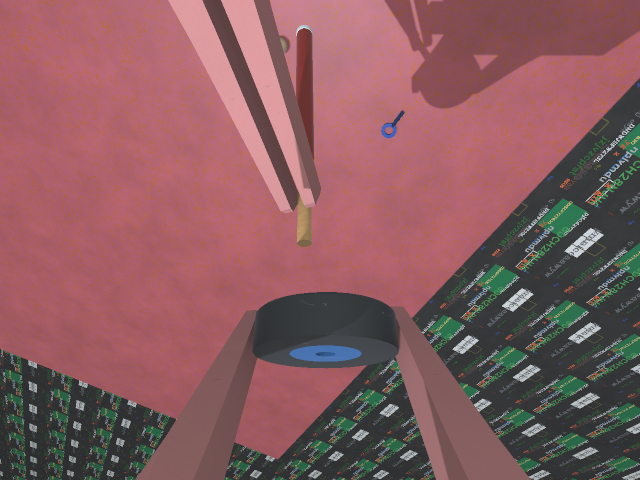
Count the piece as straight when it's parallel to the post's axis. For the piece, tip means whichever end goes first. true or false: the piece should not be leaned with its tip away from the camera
false

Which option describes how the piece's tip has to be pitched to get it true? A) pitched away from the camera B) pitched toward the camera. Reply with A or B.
A

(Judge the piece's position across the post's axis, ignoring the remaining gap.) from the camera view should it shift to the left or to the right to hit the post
to the left

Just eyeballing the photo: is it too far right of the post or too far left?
It's too far right.

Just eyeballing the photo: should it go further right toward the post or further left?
It should go further left.
